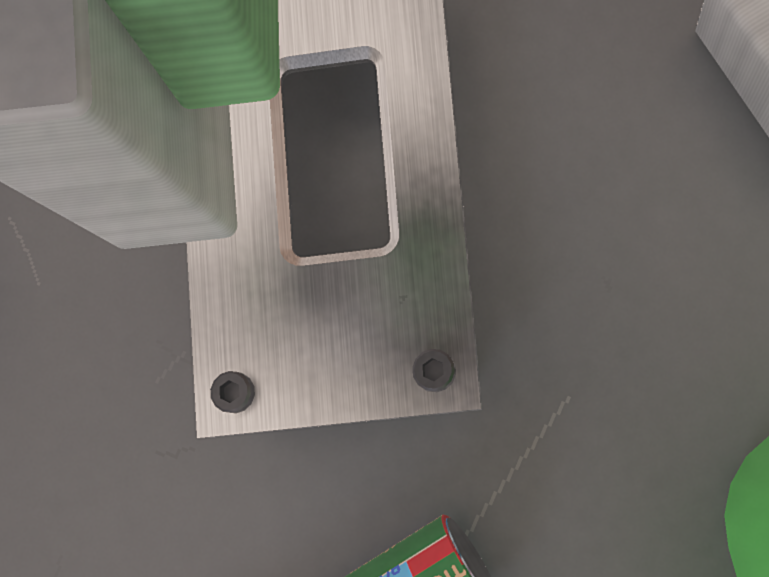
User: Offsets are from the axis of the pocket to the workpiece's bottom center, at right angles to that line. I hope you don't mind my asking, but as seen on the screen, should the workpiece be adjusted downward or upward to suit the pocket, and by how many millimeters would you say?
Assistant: Upward, 6 mm
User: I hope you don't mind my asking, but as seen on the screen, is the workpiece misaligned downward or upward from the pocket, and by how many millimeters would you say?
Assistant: Downward, 6 mm
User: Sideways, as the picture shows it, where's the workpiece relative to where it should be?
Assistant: Too far left
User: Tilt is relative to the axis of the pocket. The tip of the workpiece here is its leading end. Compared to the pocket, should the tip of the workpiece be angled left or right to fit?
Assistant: Right.
